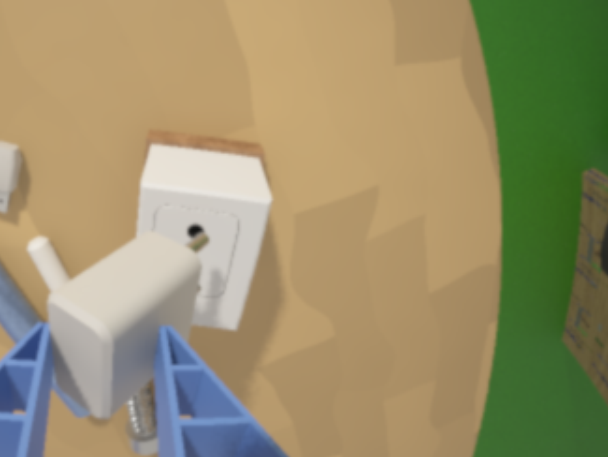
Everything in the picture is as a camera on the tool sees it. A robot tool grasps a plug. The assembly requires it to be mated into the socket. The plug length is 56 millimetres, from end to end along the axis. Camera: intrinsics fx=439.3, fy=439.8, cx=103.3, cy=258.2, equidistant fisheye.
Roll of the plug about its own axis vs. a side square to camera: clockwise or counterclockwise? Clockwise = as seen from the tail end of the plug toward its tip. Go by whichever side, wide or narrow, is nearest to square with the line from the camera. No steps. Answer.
counterclockwise
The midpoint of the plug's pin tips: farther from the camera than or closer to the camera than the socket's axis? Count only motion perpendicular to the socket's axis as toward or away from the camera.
closer
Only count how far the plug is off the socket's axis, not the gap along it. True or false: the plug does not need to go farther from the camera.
False
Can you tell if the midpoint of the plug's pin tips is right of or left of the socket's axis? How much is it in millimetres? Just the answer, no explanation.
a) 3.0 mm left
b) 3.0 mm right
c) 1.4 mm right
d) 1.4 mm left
b
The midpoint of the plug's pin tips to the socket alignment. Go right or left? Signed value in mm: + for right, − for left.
-3.0
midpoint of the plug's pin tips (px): [200, 263]
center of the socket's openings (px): [191, 254]
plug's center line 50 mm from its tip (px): [93, 351]
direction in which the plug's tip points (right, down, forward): [0.67, -0.43, 0.60]
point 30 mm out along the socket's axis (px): [188, 311]
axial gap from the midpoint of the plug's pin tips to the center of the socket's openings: 12.1 mm
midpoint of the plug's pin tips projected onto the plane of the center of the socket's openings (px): [200, 243]
